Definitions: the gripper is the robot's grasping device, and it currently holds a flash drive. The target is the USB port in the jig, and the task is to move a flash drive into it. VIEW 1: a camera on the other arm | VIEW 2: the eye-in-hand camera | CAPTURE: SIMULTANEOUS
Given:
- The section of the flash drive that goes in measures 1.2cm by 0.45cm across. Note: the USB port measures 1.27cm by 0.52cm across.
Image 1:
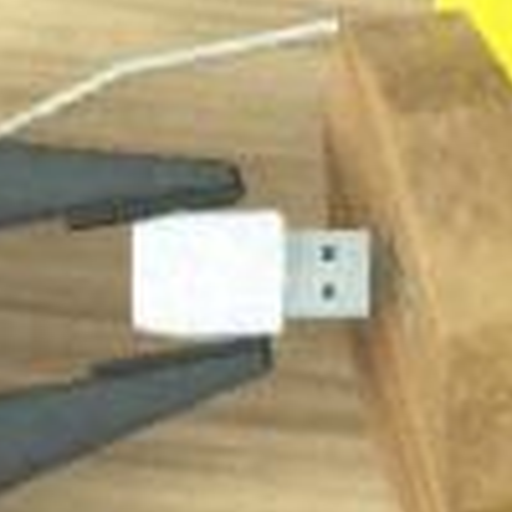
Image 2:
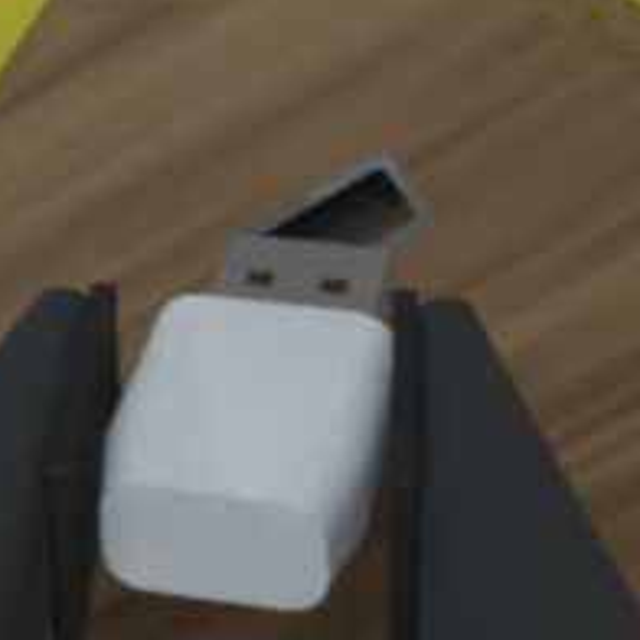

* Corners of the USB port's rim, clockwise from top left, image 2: (240, 247), (381, 164), (420, 218), (279, 299)
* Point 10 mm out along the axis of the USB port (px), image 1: (329, 288)

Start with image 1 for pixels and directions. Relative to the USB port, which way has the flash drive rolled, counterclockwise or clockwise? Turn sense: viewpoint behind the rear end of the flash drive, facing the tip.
Clockwise

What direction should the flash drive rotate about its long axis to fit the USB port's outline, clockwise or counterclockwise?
Counterclockwise

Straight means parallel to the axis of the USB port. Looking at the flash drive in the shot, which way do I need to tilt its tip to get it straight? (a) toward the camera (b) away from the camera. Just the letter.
b

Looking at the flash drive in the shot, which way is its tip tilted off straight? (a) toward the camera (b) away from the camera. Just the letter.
a
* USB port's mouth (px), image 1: (399, 276)
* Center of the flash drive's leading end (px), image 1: (369, 273)
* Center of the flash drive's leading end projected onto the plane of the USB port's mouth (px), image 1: (396, 268)
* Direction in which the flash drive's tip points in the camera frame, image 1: [1.00, -0.01, 0.07]

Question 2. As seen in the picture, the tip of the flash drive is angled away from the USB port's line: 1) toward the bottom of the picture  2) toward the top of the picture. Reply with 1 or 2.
1

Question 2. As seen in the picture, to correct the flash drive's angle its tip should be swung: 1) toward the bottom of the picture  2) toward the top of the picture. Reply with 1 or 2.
2
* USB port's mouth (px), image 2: (329, 232)
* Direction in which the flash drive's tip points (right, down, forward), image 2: [0.26, -0.42, 0.87]
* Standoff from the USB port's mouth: 4 mm
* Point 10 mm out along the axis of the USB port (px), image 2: (326, 295)
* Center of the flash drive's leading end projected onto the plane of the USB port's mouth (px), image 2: (314, 241)
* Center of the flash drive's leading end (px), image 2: (313, 265)

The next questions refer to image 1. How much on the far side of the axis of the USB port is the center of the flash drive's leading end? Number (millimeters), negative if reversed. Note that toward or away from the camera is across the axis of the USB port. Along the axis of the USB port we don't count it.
1

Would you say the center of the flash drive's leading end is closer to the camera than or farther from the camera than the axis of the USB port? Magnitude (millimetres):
1 mm farther
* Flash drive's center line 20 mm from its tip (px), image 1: (224, 274)
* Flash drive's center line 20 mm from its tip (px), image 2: (255, 427)

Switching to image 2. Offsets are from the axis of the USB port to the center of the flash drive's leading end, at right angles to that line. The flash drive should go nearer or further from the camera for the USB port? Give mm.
Nearer, 1 mm.
